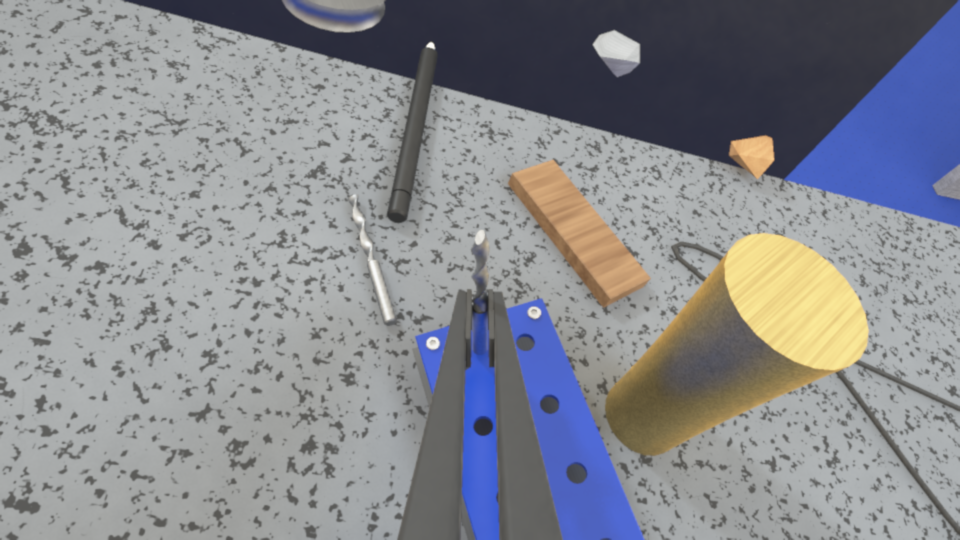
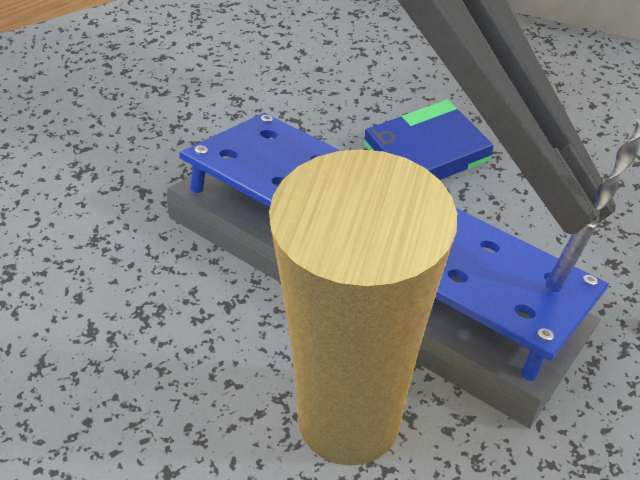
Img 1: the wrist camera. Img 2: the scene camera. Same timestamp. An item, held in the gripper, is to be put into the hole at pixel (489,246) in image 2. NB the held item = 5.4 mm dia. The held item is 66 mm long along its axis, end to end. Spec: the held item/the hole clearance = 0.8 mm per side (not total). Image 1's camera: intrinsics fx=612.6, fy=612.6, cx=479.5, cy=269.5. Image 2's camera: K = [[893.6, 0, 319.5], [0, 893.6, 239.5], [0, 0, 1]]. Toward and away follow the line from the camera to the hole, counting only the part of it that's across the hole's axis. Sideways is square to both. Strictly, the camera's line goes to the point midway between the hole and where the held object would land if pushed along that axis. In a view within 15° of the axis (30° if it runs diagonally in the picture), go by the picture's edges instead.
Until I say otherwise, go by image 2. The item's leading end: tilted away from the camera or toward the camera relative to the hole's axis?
away
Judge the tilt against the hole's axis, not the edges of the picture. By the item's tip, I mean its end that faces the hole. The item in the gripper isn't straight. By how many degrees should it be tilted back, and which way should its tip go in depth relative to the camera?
3.5°, tip toward the camera
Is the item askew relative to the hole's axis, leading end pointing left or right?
left
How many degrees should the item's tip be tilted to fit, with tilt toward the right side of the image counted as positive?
5.1°
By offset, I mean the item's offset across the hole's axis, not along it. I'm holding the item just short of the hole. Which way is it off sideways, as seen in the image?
Right.
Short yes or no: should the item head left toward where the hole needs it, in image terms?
Yes
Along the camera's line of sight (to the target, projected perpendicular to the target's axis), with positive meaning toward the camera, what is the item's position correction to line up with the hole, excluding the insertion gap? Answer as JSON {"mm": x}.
{"mm": -13}
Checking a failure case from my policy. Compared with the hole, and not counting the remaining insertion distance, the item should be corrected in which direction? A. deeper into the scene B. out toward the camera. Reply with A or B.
A
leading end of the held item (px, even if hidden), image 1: (479, 349)
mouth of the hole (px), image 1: (483, 425)
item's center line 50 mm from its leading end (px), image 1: (480, 269)
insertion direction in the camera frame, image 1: [0.01, 0.49, 0.87]
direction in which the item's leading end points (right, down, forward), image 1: [0.00, 0.58, 0.81]
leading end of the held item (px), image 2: (552, 287)
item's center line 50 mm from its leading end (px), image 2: (618, 168)
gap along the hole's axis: 2 mm
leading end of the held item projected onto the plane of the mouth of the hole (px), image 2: (550, 291)
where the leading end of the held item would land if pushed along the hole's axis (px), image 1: (480, 350)
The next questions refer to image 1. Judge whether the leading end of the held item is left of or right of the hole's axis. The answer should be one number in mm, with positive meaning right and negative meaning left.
-1
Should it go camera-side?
Yes.
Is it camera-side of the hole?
No.
